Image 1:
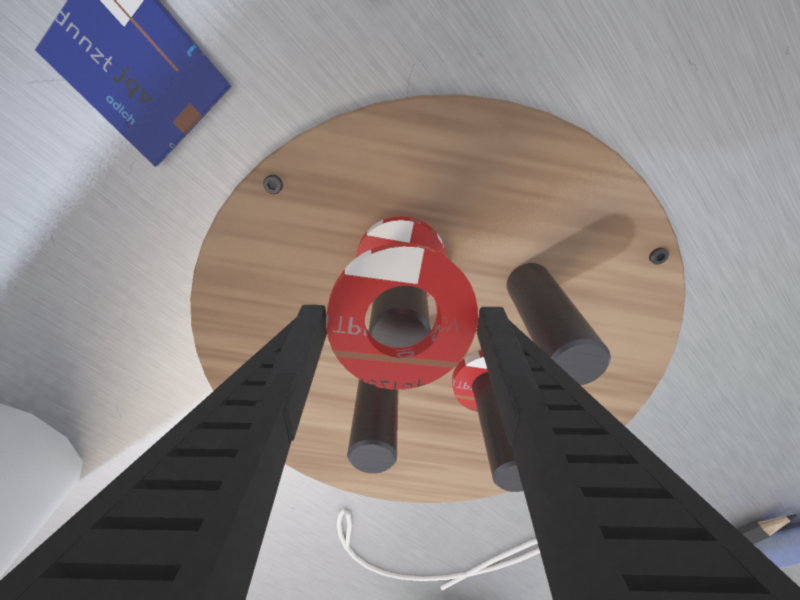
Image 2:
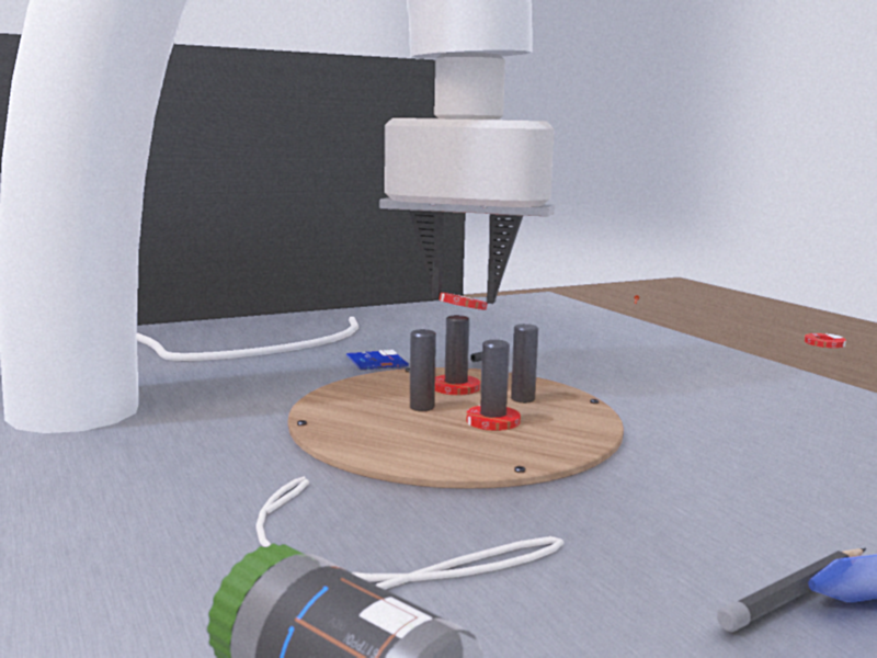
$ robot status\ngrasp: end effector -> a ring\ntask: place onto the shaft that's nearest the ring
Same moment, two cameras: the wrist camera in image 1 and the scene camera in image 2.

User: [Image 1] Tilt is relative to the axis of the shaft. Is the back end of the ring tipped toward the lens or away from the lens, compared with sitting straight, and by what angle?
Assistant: Toward the lens, 11°
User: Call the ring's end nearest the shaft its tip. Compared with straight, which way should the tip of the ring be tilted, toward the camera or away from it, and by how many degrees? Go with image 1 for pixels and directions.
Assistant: Toward the camera, 11°
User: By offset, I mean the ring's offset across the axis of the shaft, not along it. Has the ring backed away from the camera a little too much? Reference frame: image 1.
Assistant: No
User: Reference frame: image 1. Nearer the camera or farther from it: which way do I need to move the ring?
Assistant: Farther from it.
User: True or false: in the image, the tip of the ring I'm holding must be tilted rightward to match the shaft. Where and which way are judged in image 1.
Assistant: True
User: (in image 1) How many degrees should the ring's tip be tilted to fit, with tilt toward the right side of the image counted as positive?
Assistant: 8°
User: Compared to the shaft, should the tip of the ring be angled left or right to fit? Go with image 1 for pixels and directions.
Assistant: Right.
